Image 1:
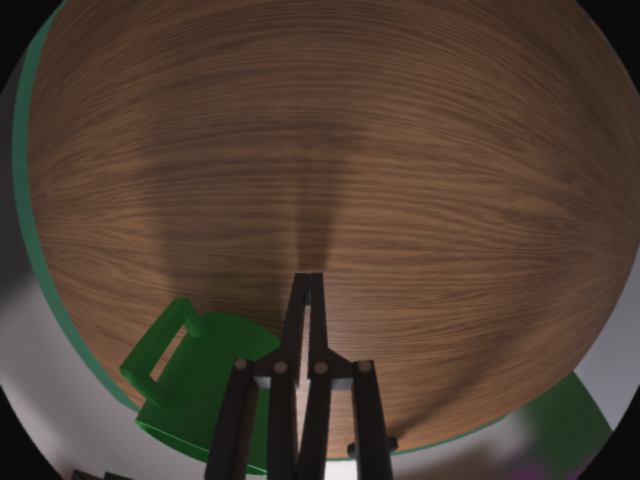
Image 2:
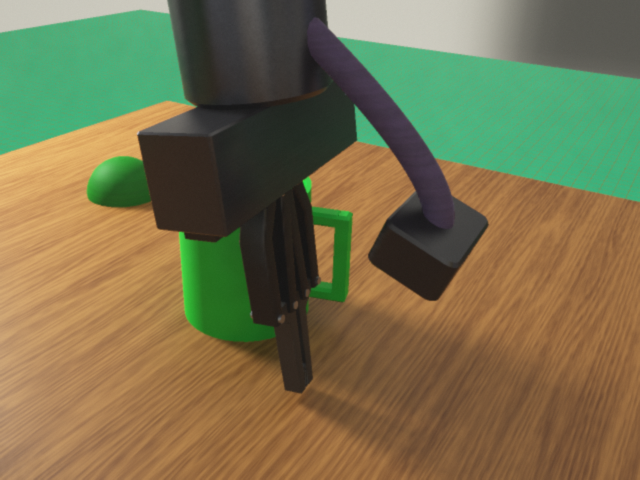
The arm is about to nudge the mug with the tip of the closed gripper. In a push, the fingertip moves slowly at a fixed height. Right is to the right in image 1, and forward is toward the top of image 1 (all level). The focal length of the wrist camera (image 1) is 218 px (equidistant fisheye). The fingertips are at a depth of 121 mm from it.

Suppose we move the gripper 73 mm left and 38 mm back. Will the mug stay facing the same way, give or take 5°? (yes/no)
no

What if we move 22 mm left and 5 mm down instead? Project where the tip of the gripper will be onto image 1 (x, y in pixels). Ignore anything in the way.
[273, 275]

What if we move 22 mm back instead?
[310, 310]
